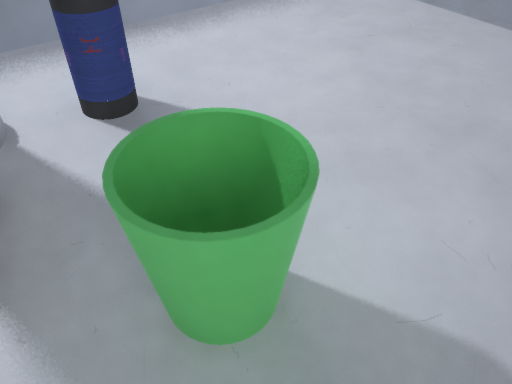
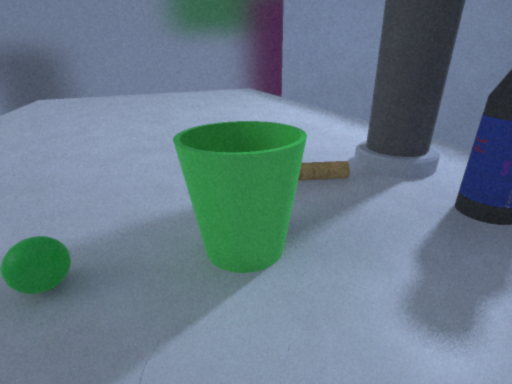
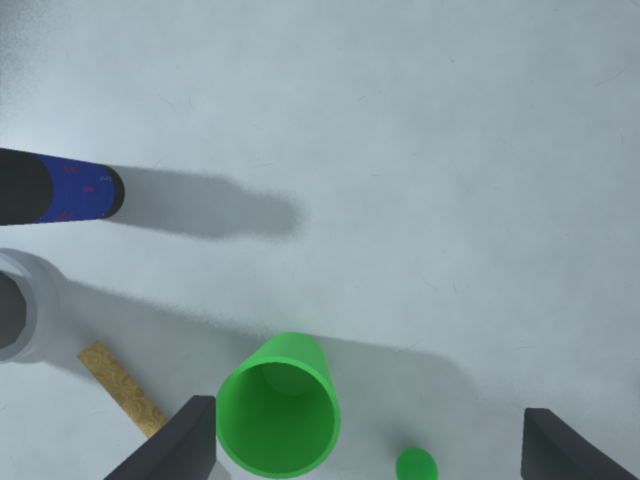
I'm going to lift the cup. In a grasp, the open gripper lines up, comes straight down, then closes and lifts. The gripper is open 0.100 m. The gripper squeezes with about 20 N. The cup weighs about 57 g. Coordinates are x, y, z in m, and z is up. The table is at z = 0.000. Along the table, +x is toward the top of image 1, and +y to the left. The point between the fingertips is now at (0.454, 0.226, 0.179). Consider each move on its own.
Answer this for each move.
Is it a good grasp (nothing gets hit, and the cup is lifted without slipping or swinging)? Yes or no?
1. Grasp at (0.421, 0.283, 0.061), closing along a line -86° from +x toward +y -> Yes
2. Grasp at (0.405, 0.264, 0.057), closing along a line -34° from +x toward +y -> Yes
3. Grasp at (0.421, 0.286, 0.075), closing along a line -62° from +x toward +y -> Yes
